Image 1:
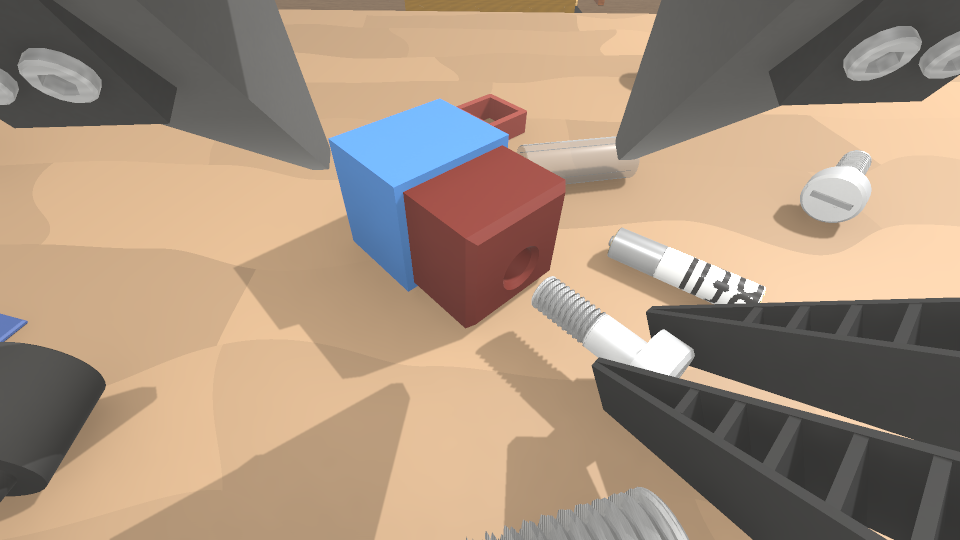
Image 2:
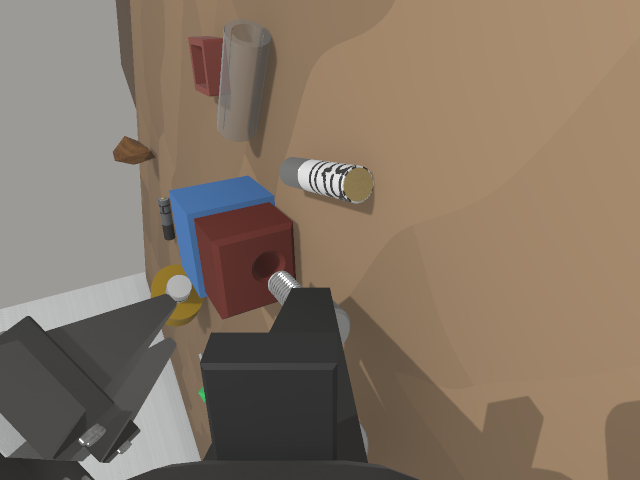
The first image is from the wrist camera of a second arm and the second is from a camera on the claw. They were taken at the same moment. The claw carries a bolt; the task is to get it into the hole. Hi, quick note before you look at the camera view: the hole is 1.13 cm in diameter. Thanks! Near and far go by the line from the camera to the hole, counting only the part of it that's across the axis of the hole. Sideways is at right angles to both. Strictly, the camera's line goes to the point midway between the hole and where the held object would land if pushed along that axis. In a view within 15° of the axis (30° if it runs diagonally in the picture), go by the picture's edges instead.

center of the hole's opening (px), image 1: (521, 268)
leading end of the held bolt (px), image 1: (543, 290)
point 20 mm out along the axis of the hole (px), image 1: (579, 310)
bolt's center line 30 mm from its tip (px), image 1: (642, 365)
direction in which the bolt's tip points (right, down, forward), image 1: [-0.68, -0.54, 0.50]
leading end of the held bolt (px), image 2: (279, 281)
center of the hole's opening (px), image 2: (268, 266)
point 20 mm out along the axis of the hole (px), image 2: (290, 290)
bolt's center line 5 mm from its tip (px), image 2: (284, 287)
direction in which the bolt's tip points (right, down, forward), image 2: [-0.50, -0.39, 0.78]
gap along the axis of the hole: 9.4 mm
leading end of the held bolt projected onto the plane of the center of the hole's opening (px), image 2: (269, 270)
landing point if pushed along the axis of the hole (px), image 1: (517, 271)
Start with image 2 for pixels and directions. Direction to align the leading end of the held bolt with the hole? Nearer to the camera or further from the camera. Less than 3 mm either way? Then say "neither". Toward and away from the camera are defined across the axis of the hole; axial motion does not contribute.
neither
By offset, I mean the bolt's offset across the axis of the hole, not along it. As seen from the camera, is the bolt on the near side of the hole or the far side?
far
